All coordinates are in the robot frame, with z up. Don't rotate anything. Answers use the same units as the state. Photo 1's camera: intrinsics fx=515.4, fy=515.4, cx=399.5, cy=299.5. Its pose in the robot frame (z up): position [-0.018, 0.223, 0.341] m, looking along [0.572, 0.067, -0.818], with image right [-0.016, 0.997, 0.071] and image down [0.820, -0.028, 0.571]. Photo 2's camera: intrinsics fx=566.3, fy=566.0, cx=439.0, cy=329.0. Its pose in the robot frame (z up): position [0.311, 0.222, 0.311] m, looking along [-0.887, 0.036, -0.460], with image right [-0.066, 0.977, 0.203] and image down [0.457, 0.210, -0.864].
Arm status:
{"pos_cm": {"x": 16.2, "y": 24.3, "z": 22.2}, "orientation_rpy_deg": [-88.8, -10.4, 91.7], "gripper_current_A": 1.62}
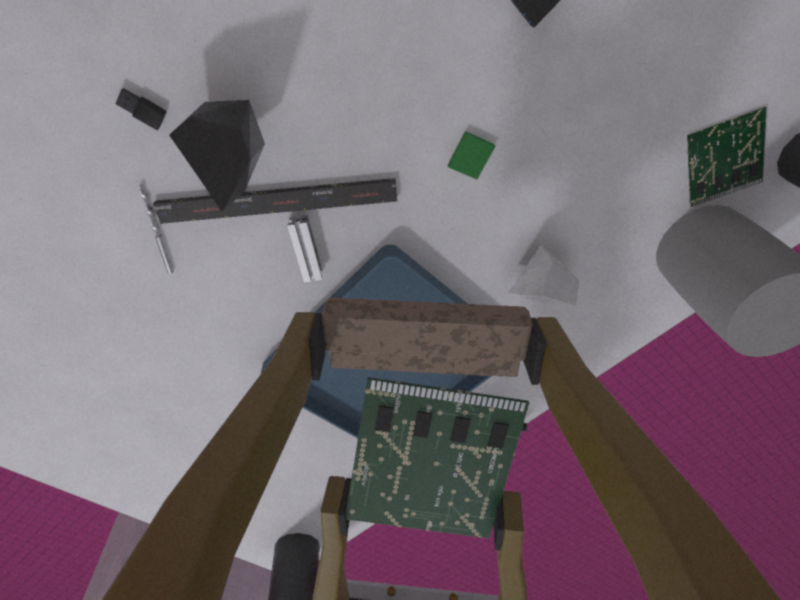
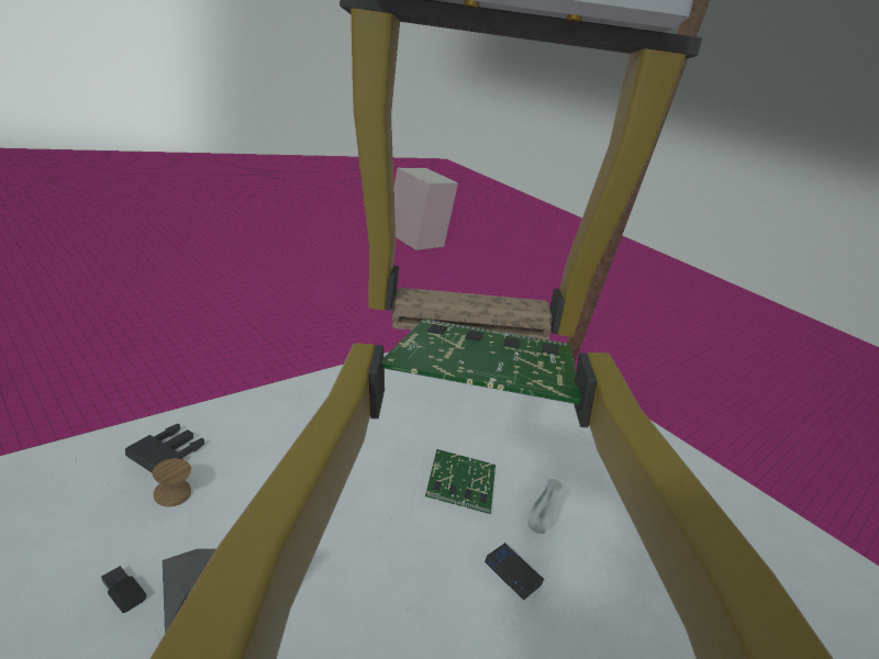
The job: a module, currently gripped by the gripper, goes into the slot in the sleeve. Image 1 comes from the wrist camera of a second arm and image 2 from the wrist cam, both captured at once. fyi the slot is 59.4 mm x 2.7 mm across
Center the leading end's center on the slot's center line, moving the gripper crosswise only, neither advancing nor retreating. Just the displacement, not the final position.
{"x": 0.0, "y": -0.9, "z": -0.4}
